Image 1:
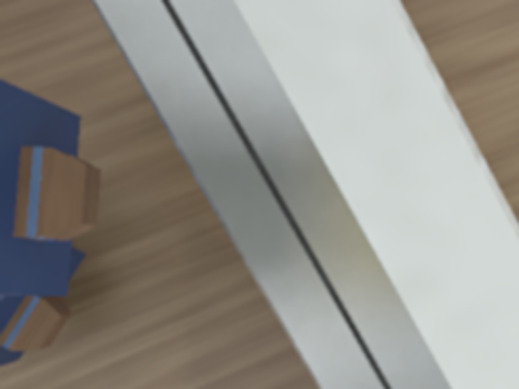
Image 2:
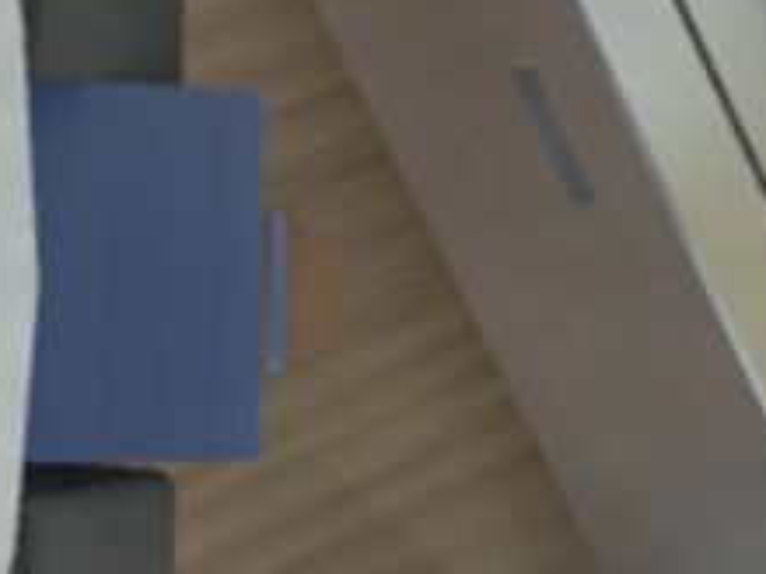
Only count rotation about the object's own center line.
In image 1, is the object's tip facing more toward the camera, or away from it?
toward
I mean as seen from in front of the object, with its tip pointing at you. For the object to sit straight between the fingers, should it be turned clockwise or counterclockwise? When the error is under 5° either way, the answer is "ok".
counterclockwise
